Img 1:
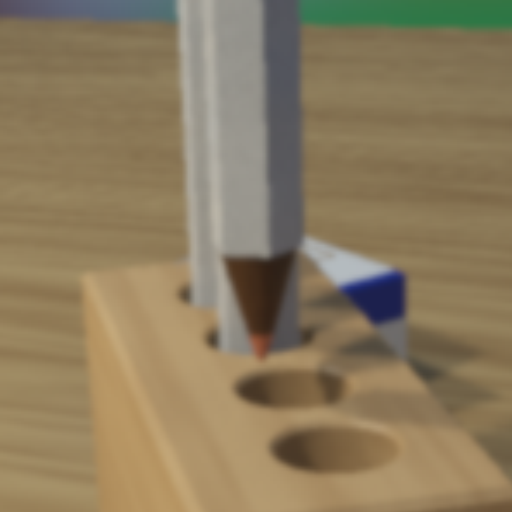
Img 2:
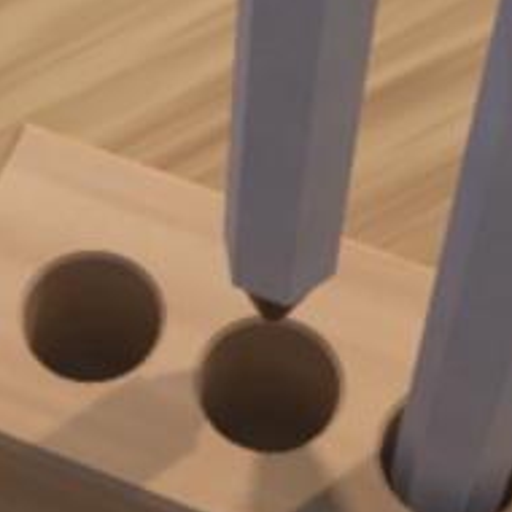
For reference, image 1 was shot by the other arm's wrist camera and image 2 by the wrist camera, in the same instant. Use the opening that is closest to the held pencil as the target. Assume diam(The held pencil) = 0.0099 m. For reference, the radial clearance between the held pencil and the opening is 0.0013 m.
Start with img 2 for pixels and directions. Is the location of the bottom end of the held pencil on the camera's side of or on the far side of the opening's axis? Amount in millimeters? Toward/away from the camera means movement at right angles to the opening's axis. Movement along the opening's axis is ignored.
Far side, 4.2 mm
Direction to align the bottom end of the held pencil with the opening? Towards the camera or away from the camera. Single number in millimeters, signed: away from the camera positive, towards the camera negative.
-4.2
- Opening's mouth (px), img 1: (294, 385)
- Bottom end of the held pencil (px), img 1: (261, 359)
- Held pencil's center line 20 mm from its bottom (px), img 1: (256, 173)
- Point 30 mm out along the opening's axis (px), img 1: (289, 107)
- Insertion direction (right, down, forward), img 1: [0.06, 0.90, 0.43]
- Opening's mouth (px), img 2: (268, 384)
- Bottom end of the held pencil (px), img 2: (271, 321)
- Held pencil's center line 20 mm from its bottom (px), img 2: (283, 210)
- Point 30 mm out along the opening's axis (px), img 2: (285, 219)
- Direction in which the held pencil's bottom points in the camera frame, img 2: [0.03, 0.54, 0.84]
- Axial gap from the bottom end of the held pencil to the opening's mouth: 4.0 mm
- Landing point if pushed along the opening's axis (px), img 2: (269, 341)
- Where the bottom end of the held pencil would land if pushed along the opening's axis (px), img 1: (262, 394)
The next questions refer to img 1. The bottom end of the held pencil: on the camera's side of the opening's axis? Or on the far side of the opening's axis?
Camera's side
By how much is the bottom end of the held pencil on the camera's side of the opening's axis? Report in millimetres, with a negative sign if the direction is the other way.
+2.3
